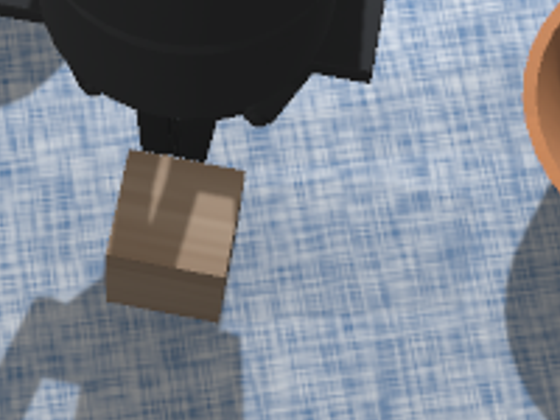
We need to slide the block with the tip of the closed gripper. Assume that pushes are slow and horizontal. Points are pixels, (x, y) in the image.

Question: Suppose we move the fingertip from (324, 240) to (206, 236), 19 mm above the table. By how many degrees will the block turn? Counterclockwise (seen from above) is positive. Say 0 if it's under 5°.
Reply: 0

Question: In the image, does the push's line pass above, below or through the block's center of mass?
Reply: Through it

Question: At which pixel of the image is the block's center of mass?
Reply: (174, 237)

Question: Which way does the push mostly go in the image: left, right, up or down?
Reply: left
